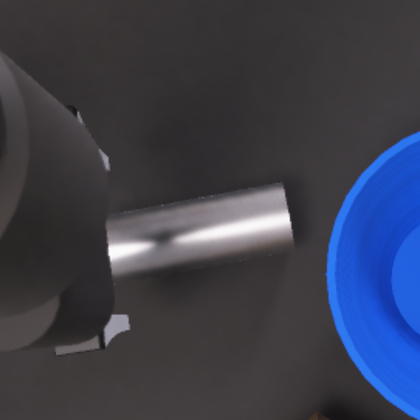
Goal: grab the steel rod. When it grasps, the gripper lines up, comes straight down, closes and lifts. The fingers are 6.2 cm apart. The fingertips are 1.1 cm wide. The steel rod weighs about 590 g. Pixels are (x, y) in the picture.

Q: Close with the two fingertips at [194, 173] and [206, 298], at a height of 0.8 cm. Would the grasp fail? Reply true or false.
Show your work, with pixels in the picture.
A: Way in: clear.
The fingers overlap it by 2.5 cm from their tips.
Width at the pads: 3.3 cm
Once gripped, the pads press on it about 5° from head-on.
Weight: about 590 g
Center of mass: [197, 233], 0.0 cm horizontally from the middle of where it's gripped
The pads can hold that.
Answer: false
